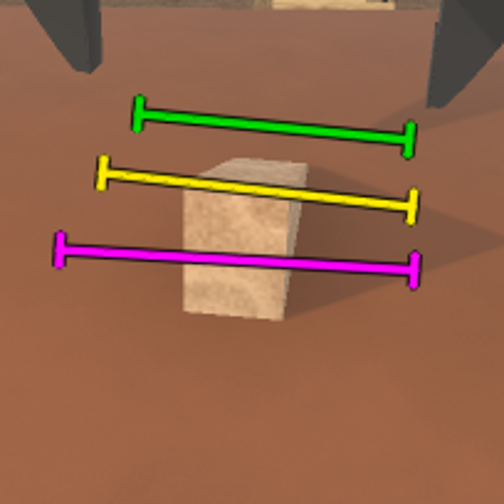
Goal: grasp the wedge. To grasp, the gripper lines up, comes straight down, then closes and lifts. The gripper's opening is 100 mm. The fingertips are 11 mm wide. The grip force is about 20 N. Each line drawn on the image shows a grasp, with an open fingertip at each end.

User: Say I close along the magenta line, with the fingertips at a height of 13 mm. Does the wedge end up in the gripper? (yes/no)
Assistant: yes
